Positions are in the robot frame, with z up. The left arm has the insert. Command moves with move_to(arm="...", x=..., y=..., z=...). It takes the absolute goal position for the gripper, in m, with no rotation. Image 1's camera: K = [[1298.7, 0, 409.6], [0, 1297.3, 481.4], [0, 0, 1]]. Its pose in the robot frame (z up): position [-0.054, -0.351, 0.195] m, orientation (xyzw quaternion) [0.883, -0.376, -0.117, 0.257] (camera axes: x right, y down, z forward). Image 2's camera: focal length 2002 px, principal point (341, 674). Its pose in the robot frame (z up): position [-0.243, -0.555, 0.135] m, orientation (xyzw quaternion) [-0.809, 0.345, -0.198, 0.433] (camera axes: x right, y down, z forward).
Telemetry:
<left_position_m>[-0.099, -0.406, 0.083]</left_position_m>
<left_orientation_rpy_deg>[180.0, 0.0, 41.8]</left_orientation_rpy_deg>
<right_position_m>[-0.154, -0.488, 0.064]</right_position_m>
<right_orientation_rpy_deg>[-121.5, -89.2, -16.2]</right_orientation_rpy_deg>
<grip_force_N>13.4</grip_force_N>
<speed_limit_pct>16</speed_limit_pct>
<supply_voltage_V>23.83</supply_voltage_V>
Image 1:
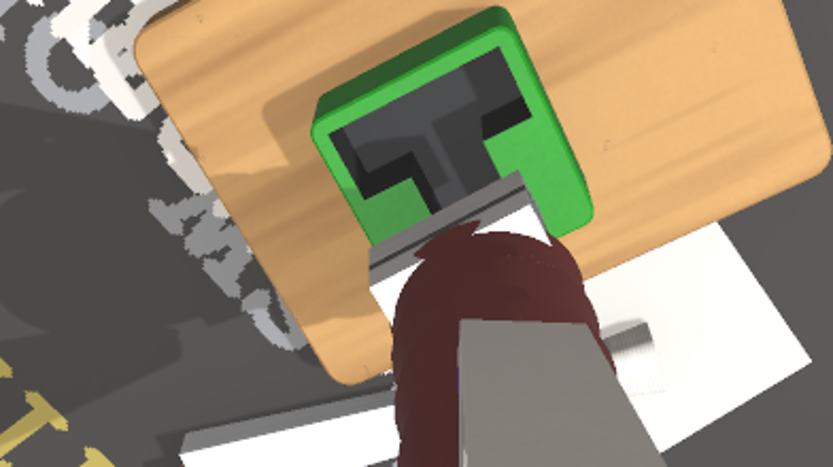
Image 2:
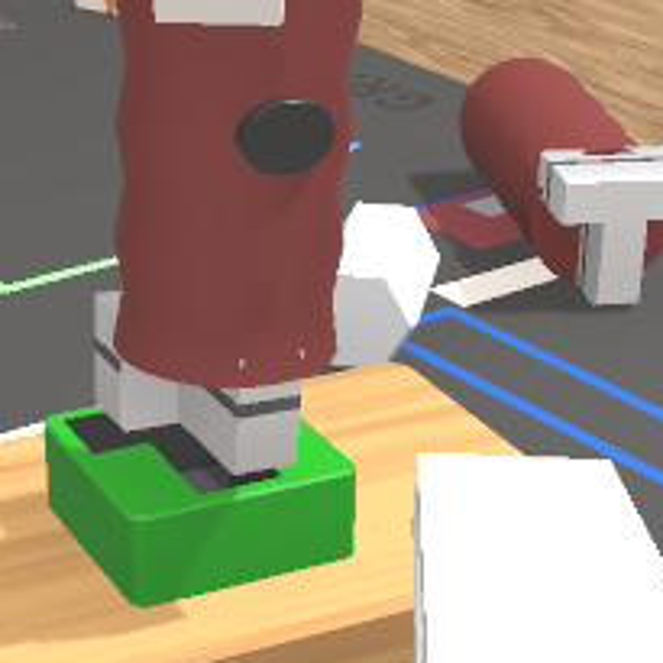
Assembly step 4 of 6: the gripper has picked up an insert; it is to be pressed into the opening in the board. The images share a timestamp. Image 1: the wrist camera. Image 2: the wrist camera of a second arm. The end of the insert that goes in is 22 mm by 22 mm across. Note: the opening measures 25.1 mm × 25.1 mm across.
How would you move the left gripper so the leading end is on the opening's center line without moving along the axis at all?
move_to(arm="left", x=-0.093, y=-0.396, z=0.083)
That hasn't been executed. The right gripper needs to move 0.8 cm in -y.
move_to(arm="right", x=-0.154, y=-0.496, z=0.064)
